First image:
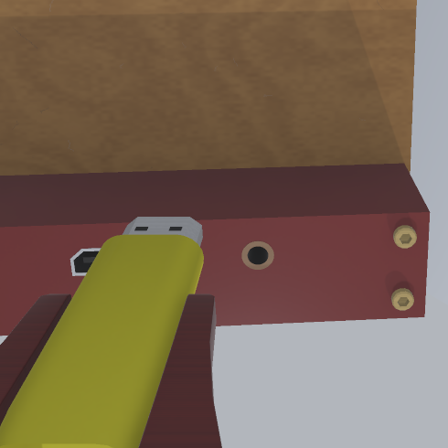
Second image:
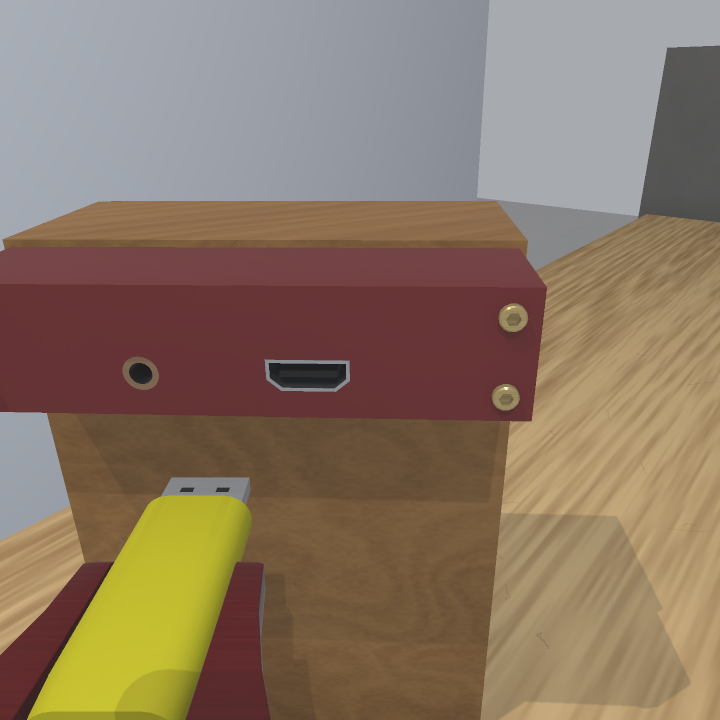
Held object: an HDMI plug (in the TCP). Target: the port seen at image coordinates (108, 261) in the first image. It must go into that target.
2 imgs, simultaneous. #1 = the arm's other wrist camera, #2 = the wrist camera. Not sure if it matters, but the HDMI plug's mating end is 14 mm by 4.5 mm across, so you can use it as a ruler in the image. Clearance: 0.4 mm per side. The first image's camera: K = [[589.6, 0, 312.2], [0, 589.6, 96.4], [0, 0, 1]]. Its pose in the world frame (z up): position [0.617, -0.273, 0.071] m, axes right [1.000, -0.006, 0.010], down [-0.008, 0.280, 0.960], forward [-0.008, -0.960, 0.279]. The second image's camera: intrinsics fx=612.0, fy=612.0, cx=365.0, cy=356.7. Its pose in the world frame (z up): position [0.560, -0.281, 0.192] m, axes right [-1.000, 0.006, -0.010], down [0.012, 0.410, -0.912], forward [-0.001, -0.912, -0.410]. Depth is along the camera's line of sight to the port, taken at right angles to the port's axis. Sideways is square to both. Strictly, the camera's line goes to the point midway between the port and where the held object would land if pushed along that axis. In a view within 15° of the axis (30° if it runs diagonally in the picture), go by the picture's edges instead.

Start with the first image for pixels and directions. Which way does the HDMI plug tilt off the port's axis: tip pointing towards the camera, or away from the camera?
Towards

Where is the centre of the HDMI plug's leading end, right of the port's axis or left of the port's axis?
Right

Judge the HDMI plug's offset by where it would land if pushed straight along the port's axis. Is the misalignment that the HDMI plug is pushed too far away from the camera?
No

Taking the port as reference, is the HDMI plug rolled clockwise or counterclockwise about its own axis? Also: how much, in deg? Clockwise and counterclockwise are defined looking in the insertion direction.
0°
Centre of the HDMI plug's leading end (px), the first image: (165, 226)
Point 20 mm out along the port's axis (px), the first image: (78, 319)
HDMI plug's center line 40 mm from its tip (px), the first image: (89, 403)
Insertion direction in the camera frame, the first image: [-0.05, -0.28, 0.96]
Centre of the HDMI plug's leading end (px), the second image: (211, 487)
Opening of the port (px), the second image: (307, 375)
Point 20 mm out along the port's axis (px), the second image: (290, 430)
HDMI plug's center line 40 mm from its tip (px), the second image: (133, 669)
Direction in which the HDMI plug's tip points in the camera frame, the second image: [0.00, -0.35, 0.94]
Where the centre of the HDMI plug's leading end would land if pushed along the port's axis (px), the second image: (232, 444)
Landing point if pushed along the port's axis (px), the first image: (177, 192)
